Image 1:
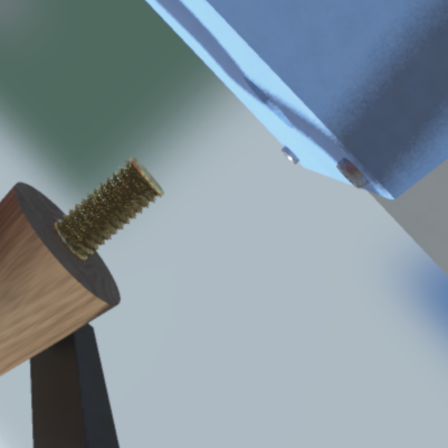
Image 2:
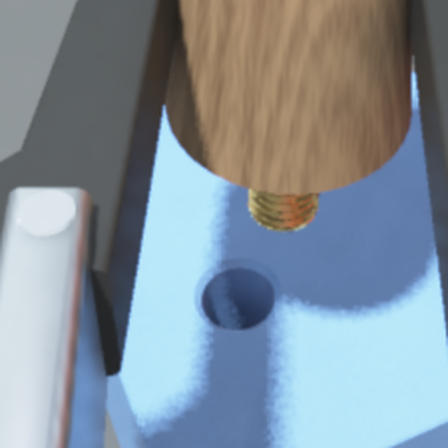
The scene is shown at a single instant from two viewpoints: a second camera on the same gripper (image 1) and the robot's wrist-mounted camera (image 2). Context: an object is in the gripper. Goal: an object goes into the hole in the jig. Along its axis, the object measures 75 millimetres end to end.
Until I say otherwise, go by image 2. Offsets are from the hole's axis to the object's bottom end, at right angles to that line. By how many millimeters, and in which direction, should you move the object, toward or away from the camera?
4 mm away from the camera

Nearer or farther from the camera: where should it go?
farther

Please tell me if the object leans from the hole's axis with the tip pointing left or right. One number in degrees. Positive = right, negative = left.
-3

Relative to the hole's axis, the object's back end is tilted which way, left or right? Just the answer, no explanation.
right

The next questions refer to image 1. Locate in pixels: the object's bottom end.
[148, 174]

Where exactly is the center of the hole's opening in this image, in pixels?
[268, 102]

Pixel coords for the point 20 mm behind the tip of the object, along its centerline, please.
[70, 241]

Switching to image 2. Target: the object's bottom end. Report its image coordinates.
[283, 205]

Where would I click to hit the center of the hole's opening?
[237, 294]

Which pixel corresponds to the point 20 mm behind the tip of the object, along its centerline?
[288, 101]

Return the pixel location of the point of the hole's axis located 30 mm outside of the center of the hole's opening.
[229, 158]

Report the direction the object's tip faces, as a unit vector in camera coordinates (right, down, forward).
[-0.05, 0.80, 0.59]

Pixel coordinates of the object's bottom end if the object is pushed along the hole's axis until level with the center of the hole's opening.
[285, 312]

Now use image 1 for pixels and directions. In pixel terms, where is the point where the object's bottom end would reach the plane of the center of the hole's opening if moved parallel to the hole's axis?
[251, 79]

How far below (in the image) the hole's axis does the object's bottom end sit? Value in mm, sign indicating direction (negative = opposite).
-5

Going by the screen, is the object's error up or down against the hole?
The error is up on the screen.

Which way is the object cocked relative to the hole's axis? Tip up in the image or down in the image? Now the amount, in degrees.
down, 3°

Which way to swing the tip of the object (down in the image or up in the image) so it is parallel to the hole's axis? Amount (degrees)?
up, 3°
